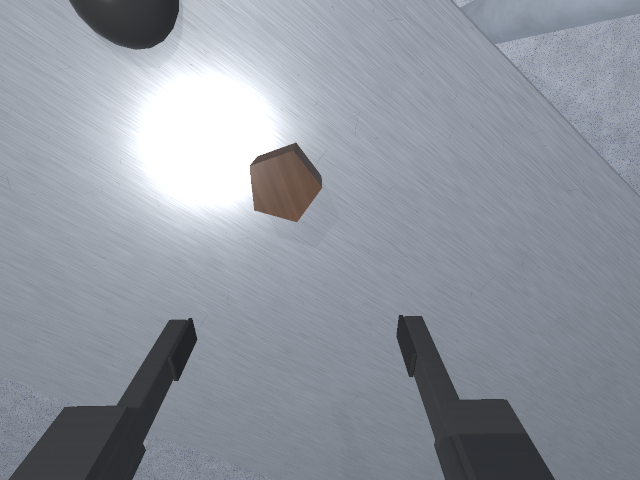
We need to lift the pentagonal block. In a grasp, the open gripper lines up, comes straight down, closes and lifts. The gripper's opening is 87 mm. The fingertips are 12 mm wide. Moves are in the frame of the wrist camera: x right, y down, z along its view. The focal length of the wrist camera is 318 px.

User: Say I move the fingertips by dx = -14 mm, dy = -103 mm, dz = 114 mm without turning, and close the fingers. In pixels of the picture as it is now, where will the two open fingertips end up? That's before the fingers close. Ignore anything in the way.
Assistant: (234, 157) and (344, 156)

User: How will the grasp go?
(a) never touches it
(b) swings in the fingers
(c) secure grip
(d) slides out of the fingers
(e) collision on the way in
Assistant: c
